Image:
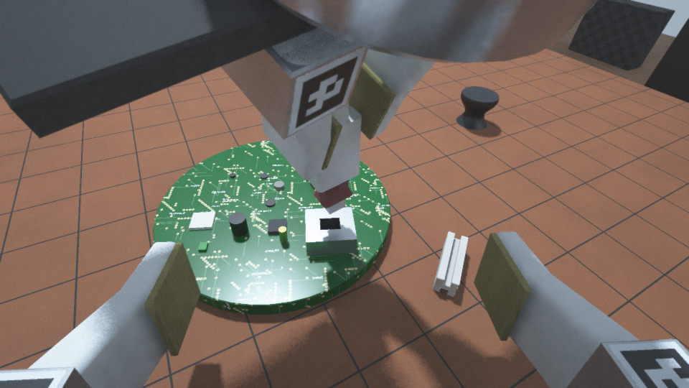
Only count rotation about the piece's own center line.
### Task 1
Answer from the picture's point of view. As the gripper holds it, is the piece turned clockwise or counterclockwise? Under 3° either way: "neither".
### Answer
clockwise
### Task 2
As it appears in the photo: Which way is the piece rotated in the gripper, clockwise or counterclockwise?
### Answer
clockwise
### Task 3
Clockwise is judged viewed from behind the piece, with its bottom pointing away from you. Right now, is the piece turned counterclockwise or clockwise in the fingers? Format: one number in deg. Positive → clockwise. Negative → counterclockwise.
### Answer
10
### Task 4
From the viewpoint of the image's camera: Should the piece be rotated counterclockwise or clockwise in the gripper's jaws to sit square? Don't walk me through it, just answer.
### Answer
counterclockwise
